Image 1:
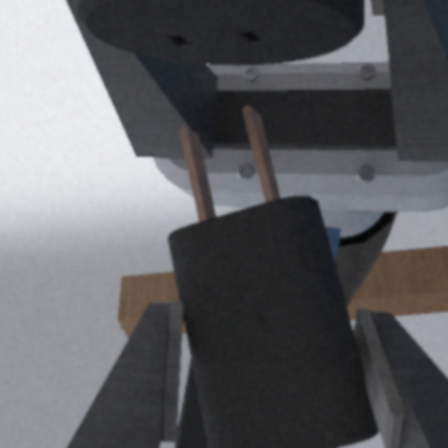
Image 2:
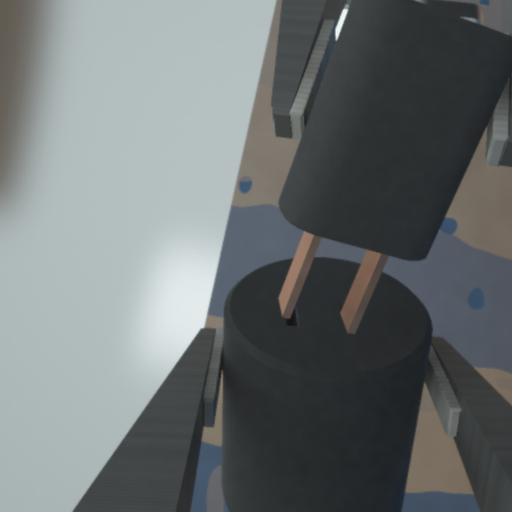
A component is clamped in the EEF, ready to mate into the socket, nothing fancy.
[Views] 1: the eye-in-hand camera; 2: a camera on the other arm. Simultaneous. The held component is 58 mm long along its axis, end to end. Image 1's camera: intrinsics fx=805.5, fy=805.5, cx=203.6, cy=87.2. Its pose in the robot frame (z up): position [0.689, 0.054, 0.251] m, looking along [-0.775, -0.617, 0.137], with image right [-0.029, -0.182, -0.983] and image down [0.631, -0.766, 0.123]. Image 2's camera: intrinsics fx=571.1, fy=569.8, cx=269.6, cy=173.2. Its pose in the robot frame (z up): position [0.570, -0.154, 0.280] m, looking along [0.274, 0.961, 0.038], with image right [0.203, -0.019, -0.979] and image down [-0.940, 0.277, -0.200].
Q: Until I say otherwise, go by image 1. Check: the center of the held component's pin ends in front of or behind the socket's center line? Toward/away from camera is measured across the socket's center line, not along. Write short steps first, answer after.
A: Image 1: leading end at (219, 120), socket at (215, 40)
Image 2: leading end at (315, 317), socket at (320, 315)
Let g be the gap along the axis, d the offset away from image 1's camera, and s the offset to the right in image 1
s ≈ 1.2 mm
In image 1 it looks 14.9 mm out along the axis: 0.96 g + 0.27 d = 14.9
In image 2 it looks -0.4 mm out along the axis: 0.82 g - 0.57 d - 0.07 s = -0.4
Solving: g = 10.9 mm, d = 16.3 mm
So: Behind
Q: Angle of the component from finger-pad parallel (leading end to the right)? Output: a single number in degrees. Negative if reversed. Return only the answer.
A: -14
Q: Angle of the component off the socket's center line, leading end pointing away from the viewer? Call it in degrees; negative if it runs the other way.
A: 8
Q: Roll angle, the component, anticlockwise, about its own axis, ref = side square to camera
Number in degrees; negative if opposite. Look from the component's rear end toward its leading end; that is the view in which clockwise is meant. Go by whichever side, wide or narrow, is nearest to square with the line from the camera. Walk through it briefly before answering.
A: Across its leading end, its midline runs from (184, 131) to (254, 108)
Square to the camera, that would run from (182, 129) to (256, 111)
So it's rolled about 16° anticlockwise
So: 16
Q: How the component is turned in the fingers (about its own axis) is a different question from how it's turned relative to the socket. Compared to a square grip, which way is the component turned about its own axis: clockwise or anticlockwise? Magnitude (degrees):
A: 22° anticlockwise
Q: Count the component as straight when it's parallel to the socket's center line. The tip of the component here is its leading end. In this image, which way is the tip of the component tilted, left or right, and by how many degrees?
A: Left, 15 degrees
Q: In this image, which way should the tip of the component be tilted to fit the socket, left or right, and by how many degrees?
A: Right, 15 degrees
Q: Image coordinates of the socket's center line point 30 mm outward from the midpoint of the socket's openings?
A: (208, 218)
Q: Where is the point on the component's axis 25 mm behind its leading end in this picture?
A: (250, 252)
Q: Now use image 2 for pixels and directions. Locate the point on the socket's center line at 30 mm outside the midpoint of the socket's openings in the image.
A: (331, 190)
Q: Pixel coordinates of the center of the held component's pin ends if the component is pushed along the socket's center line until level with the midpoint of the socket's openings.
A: (311, 364)
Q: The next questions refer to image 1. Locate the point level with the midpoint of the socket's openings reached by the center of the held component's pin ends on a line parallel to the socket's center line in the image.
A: (221, 63)
